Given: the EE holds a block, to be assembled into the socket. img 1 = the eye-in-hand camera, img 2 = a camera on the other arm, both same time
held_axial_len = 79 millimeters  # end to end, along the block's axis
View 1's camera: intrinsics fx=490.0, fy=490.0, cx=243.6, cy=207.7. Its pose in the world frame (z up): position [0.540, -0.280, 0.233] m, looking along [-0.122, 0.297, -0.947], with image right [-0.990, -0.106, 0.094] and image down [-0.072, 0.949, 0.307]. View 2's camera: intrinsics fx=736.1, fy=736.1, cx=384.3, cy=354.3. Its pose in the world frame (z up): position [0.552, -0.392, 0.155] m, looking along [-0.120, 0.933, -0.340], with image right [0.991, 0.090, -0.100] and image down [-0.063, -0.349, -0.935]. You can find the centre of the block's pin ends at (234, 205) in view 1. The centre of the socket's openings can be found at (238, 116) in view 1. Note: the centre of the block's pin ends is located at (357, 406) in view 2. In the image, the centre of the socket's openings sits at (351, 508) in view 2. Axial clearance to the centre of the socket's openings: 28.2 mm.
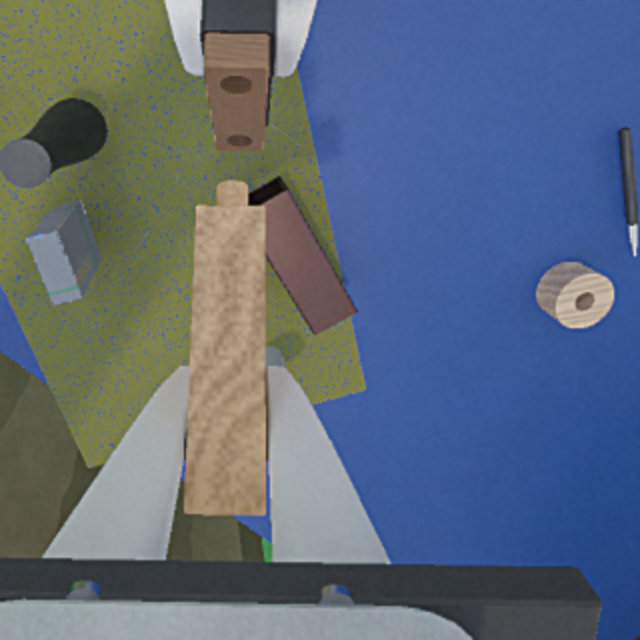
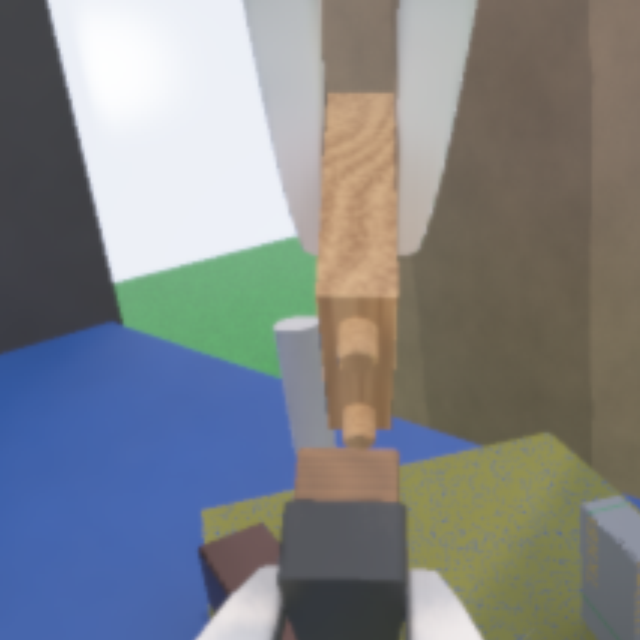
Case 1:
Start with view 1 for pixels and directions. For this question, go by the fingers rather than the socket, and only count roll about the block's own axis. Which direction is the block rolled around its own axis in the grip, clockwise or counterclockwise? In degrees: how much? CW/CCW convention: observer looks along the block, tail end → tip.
0 degrees
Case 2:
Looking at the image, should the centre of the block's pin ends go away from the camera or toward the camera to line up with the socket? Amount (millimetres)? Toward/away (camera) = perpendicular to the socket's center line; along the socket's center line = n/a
6 mm toward
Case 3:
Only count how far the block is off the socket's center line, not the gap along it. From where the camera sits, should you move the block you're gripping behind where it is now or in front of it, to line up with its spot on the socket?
In front
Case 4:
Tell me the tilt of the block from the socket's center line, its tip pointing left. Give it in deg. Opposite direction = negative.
1
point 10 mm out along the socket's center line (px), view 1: (236, 144)
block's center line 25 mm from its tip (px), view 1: (233, 283)
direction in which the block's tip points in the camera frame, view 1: [0.01, -0.95, 0.30]
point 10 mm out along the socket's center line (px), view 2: (353, 464)
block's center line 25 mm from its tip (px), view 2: (359, 322)
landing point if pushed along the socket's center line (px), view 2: (353, 519)
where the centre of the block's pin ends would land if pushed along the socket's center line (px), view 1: (237, 125)
